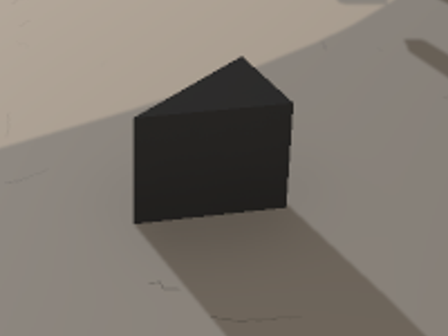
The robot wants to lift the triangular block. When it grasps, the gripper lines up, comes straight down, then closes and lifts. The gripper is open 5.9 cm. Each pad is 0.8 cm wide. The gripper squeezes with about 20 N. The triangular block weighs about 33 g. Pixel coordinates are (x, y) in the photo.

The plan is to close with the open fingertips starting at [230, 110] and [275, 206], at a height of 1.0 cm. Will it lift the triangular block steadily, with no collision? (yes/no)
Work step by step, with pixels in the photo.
Way in: clear.
The fingers overlap it by 3.4 cm from their tips.
Width at the pads: 3.1 cm
Once gripped, the pads press on it head-on.
Weight: about 33 g
Center of mass: [221, 144], 1.5 cm horizontally from the middle of where it's gripped
The pads can hold that.
Answer: yes
